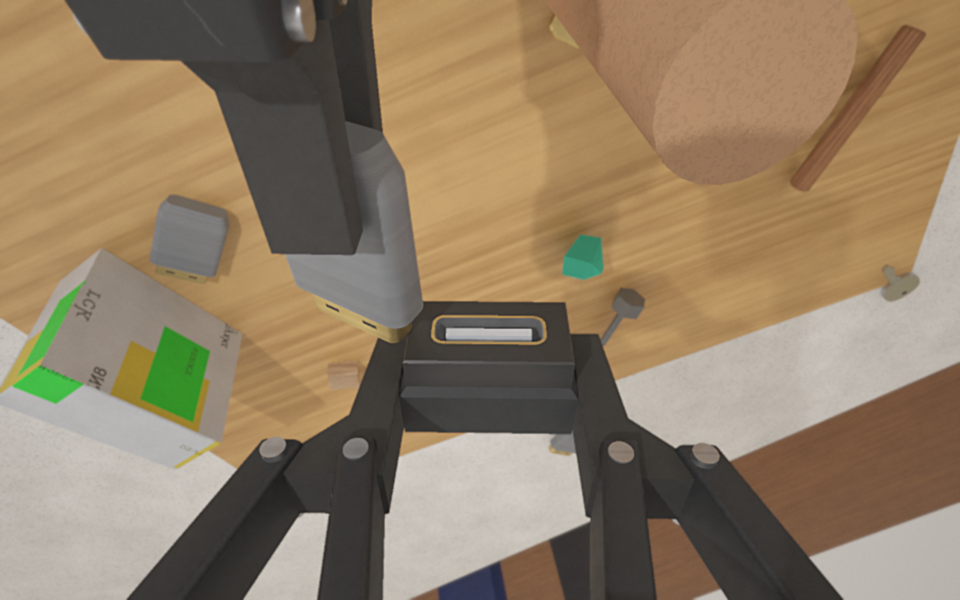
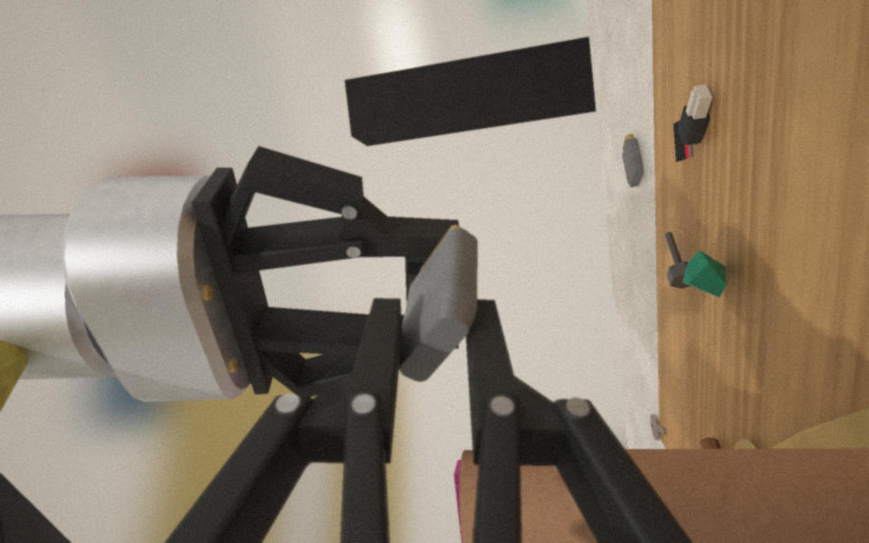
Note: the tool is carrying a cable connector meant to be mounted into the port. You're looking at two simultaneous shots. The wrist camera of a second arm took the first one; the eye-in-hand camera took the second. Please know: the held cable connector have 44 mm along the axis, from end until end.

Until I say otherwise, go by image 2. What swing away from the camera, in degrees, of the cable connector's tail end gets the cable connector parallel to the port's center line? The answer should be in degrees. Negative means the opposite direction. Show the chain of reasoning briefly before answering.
If it were straight, the cable connector would be seen about 35° from end-on
It's seen about 34° from end-on
Its tail end leans 35 - 34 = 1° toward the camera, so its tip points away from the camera
Answer: 1
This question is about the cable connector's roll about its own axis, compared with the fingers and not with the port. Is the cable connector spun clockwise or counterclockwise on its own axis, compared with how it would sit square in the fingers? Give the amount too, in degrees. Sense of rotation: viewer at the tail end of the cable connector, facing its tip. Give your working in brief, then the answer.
Across its tip, its midline runs from (434, 248) to (453, 258)
Square in the fingers, that would run from (433, 253) to (454, 254)
So it's rolled about 29° clockwise
Answer: Clockwise, 29 deg
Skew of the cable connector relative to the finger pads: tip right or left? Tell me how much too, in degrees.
Right, 4 deg
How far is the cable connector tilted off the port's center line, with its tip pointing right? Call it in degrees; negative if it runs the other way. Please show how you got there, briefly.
Tip at (444, 253)
30 mm back along its center line: (436, 315)
If it were straight, that would be at (442, 317)
The difference has a component of 5.3 px left
At about 3.71 px/mm, that's 5.3 / 3.71 = 1.4 mm
Its tail end leans asin(1.4 / 30) = 3° that way, so its tip points right
Answer: 3
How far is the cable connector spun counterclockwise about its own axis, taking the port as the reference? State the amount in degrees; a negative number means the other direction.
-29
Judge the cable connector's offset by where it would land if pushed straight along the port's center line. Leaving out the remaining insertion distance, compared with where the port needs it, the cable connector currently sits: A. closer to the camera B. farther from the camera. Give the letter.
A
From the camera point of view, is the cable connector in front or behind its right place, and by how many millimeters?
In front, 27.2 mm
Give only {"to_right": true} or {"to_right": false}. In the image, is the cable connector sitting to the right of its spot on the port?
{"to_right": true}
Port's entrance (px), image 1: (488, 329)
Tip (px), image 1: (363, 316)
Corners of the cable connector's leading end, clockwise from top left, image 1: (313, 308), (334, 289), (415, 324), (396, 346)
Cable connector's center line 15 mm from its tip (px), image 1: (350, 263)
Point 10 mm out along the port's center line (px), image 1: (489, 294)
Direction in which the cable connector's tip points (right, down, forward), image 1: [0.02, 0.71, 0.70]
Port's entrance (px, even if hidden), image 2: (434, 314)
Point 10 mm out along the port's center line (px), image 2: (433, 334)
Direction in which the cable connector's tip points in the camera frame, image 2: [0.08, -0.58, 0.81]
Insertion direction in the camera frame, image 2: [0.03, -0.60, 0.80]
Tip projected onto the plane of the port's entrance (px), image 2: (444, 252)
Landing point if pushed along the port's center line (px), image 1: (364, 319)
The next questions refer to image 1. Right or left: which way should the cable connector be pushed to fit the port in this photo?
It should be pushed to the right.
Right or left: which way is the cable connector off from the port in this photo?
It's off to the left.
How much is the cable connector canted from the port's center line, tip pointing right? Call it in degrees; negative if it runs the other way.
1
